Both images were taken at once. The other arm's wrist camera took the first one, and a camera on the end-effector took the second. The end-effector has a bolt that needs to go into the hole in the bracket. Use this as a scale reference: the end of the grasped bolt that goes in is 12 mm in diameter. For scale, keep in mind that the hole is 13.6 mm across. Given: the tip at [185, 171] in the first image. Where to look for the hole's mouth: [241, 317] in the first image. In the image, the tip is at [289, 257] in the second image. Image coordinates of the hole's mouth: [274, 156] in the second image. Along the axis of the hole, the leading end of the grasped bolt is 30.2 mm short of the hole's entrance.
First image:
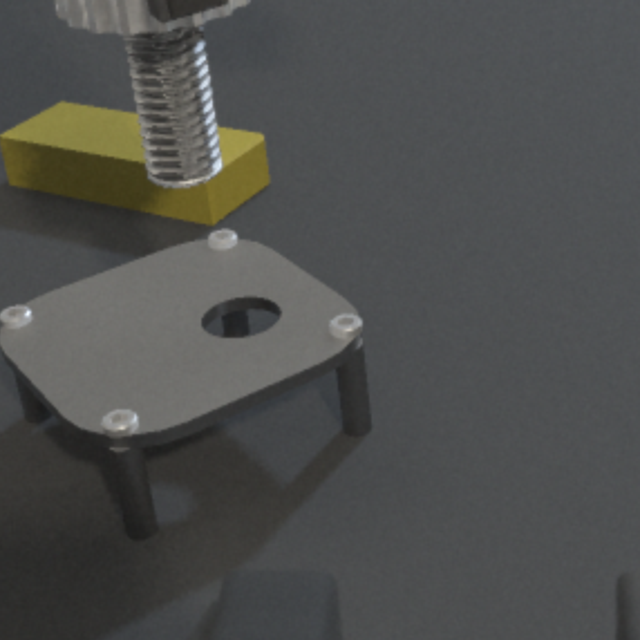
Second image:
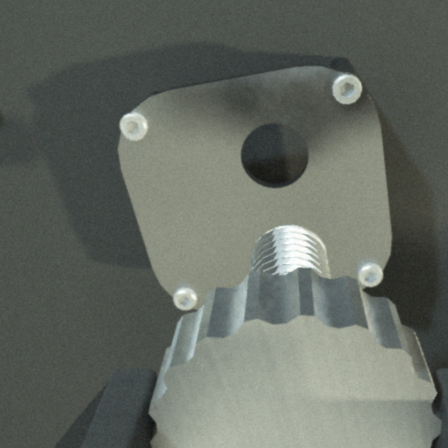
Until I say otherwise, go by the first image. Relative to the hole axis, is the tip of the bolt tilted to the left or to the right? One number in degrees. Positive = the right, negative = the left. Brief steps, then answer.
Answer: Tip at [185, 171]
20 mm back along its center line: [166, 50]
If it were straight, that would be at [164, 48]
The difference has a component of 1.0 px to the right
At about 6.84 px/mm, that's 1.0 / 6.84 = 0.1 mm
Its back end leans asin(0.1 / 20) = 0° that way
So: 0

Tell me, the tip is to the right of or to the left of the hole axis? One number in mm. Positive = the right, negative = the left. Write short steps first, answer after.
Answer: Tip at [185, 171], hole at [241, 317]
Gap along the axis ≈ 30.2 mm
Pushed straight in, it lands at [213, 337]
Its miss has a component of 31.1 px to the left
Scale that way ≈ 6.06 px/mm
Offset = 31.1 / 6.06 = 5.1 mm
So: -5.1

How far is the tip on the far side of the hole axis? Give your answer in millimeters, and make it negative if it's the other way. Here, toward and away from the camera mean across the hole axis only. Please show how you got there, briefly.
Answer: The first image: tip at [185, 171], hole at [241, 317]
The second image: tip at [289, 257], hole at [274, 156]
Let g be the gap along the axis, d the offset away from the first image's camera, and s the offset to the right in the first image
s ≈ -5.1 mm
In the first image it looks 23.6 mm out along the axis: 0.87 g + 0.5 d + 0.01 s = 23.6
In the second image it looks 4.5 mm across the axis (right is positive): -0.99 d + 0.11 s = 4.5
Solving: g = 30.1 mm, d = -5.1 mm
So: -5.1

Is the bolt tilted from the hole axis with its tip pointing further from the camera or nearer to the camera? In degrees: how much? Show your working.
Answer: Tip at [185, 171]
20 mm back along its center line: [166, 50]
If it were straight, that would be at [164, 48]
The difference has a component of 1.5 px nearer to the camera
At about 2.22 px/mm, that's 1.5 / 2.22 = 0.7 mm
Its back end leans asin(0.7 / 20) = 2° that way, so its tip points further from the camera
So: Further, 2 deg
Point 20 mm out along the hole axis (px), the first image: [225, 211]
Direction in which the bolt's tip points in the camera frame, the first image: [0.06, 0.87, 0.50]
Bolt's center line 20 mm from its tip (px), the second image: [291, 334]
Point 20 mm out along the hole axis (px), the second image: [269, 195]
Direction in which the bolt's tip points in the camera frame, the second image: [0.03, -0.45, 0.89]
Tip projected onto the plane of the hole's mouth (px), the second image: [292, 185]

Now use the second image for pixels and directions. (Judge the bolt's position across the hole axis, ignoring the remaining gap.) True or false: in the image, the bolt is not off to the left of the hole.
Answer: True

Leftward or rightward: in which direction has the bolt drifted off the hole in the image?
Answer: Rightward
